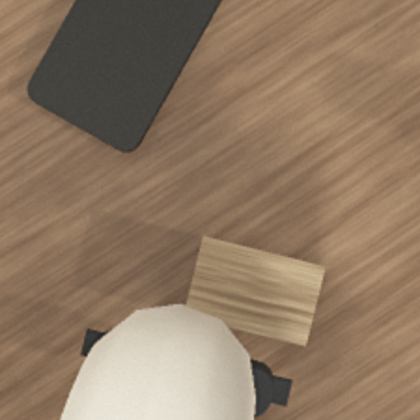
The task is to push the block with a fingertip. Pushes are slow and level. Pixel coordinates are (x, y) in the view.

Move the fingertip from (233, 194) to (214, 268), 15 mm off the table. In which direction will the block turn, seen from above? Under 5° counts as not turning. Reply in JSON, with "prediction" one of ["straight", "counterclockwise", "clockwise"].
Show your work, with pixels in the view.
In the view, it goes mostly down.
The center of mass is at (254, 290).
The push's line passes left of the center of mass.
Pushing down, left of the center of mass, turns it counterclockwise.
Answer: {"prediction": "counterclockwise"}
